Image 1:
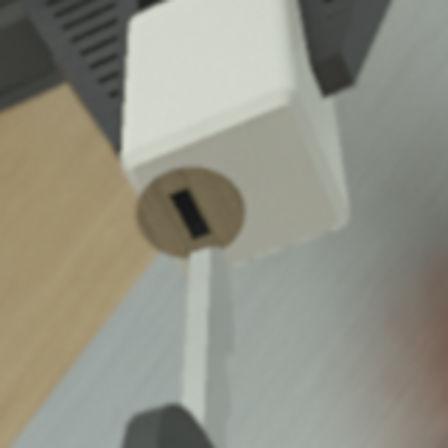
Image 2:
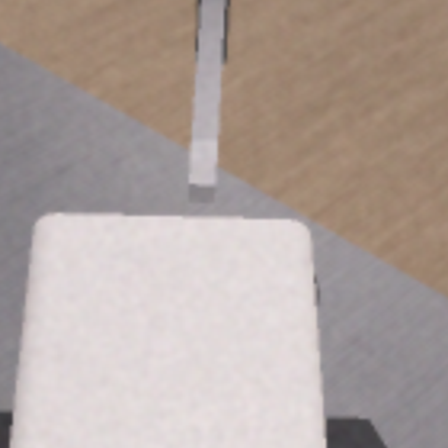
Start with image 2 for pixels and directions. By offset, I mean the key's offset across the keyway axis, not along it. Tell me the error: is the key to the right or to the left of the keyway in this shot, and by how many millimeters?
To the left, 3.1 millimeters

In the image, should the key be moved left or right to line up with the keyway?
Right

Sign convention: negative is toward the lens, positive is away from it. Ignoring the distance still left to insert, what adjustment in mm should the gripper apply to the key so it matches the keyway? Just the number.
1.3

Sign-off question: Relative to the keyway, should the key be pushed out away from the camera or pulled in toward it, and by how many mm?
Out away from the camera, 1.3 mm

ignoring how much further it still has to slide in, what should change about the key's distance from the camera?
make it farther

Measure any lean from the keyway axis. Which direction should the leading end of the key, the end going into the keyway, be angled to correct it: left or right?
right
